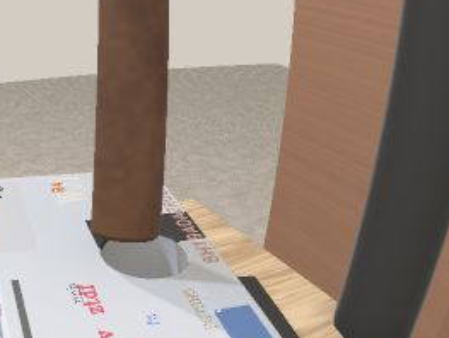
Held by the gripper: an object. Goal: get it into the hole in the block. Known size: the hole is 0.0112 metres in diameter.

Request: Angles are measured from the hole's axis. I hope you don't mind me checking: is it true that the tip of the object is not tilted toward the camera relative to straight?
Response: No
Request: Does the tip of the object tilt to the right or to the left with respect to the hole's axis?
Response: Right
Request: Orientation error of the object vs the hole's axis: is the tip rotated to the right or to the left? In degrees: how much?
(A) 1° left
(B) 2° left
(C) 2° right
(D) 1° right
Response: C
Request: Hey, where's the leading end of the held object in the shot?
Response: (125,236)
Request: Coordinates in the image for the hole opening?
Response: (145,252)
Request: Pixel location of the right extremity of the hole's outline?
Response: (187,256)
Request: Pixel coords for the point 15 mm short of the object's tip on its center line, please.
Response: (131,117)
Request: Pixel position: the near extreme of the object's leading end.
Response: (123,242)
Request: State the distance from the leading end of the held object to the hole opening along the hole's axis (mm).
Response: 2
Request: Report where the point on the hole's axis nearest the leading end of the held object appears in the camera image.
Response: (147,238)
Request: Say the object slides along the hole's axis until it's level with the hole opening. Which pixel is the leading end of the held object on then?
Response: (123,250)
